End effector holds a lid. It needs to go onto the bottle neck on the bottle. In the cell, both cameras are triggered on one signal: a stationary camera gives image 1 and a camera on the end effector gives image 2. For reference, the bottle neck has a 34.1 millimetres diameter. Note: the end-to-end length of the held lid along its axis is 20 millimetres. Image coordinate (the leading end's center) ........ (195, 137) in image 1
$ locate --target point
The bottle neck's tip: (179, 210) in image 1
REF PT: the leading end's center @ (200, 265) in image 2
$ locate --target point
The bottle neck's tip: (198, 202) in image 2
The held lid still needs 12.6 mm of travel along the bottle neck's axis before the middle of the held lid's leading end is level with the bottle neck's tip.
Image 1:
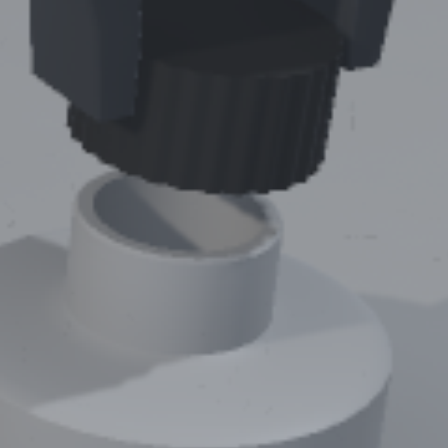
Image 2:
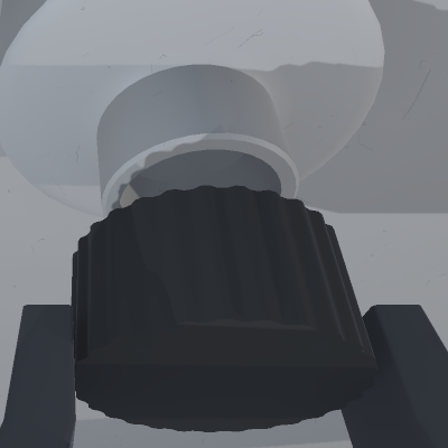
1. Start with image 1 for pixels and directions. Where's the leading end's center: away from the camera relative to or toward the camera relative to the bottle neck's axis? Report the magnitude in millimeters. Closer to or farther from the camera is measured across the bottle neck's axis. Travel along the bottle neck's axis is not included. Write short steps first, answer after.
Image 1: leading end at (195, 137), bottle neck at (179, 210)
Image 2: leading end at (200, 265), bottle neck at (198, 202)
Let g be the gap along the axis, d the offset away from image 1's camera, and s the offset to the right in image 1
s ≈ 1.3 mm
In image 1 it looks 11.8 mm out along the axis: 0.89 g + 0.45 d = 11.8
In image 2 it looks -1.8 mm across the axis (right is positive): -0.83 d - 0.56 s = -1.8
Solving: g = 12.6 mm, d = 1.3 mm
Answer: away, 1.3 mm
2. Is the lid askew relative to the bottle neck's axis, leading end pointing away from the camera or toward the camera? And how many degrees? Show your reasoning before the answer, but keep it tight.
Leading end at (195, 137)
10 mm back along its center line: (204, 80)
If it were straight, that would be at (202, 80)
The difference has a component of 0.9 px away from the camera
At about 2.66 px/mm, that's 0.9 / 2.66 = 0.3 mm
Its back end leans asin(0.3 / 10) = 2° that way, so its leading end points toward the camera
Answer: toward, 2°
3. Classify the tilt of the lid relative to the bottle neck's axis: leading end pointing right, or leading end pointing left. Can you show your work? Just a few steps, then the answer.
Leading end at (195, 137)
10 mm back along its center line: (204, 80)
If it were straight, that would be at (202, 80)
The difference has a component of 2.6 px right
At about 6.33 px/mm, that's 2.6 / 6.33 = 0.4 mm
Its back end leans asin(0.4 / 10) = 2° that way, so its leading end points left
Answer: left
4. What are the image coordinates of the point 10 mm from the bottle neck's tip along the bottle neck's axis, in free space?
(185, 154)
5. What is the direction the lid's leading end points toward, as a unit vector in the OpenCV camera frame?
[-0.18, 0.85, 0.50]
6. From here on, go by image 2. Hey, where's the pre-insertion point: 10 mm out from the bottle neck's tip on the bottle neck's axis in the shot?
(208, 251)
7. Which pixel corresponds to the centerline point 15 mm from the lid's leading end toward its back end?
(211, 354)
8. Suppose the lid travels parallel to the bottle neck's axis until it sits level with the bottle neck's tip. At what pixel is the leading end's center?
(188, 203)
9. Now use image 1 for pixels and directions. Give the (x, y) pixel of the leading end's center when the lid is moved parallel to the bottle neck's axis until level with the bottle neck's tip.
(187, 208)
